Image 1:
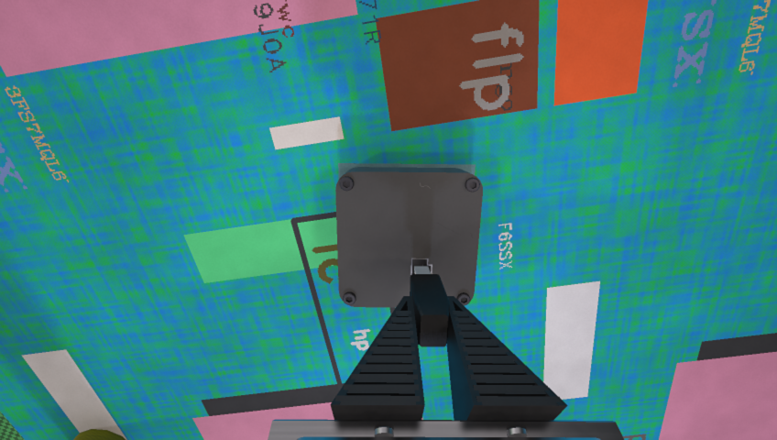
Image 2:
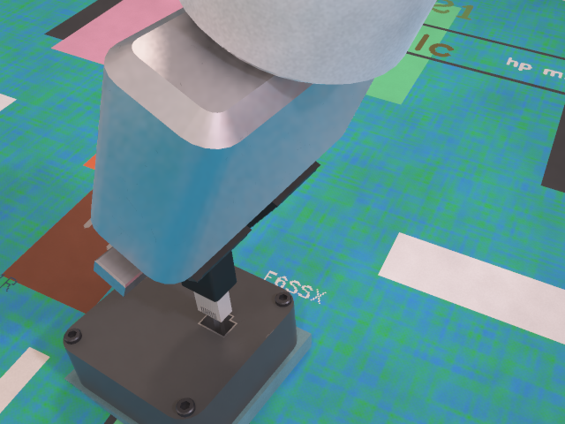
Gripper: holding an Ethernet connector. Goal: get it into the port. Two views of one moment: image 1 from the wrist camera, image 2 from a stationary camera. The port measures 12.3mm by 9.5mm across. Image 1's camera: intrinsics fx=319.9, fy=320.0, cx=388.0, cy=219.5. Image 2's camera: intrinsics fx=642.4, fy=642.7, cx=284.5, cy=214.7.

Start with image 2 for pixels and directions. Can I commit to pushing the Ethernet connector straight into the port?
Yes. It's lined up and straight, so push it straight in.
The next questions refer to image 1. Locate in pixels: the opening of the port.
(419, 270)
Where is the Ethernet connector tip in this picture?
(420, 277)
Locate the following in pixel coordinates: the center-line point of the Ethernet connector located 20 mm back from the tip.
(425, 297)
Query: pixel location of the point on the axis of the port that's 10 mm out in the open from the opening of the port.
(421, 279)
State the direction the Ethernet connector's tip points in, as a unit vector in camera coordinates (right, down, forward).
[-0.01, -0.25, 0.97]
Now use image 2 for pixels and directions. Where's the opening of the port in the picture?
(217, 323)
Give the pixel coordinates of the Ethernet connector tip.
(215, 311)
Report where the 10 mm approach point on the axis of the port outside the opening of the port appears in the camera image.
(213, 306)
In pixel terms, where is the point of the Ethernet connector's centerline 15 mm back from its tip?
(209, 283)
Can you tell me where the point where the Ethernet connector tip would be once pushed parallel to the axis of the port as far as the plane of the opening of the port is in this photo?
(217, 323)
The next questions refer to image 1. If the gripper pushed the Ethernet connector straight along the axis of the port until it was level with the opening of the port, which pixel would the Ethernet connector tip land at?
(419, 271)
